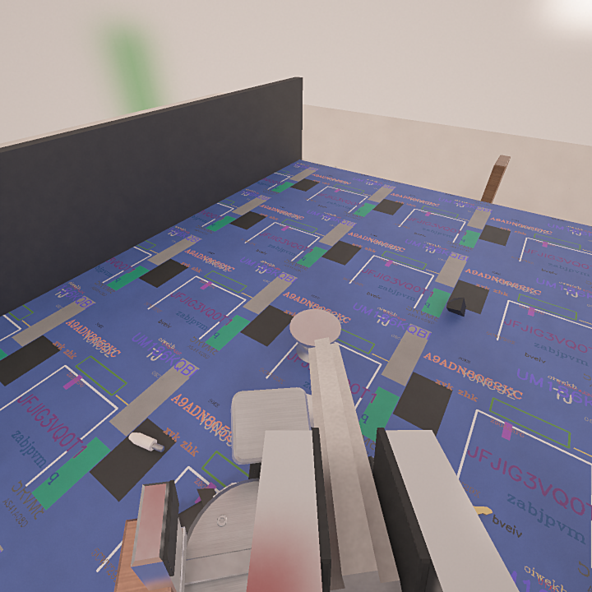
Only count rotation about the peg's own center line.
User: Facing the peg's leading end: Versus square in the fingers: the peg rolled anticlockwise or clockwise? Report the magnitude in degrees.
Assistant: Clockwise, 12.4°
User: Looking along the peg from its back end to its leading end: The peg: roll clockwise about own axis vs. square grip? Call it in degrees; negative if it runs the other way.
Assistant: -12.4
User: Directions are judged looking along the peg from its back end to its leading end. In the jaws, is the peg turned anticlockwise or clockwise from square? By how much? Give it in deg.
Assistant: Anticlockwise, 12.4°
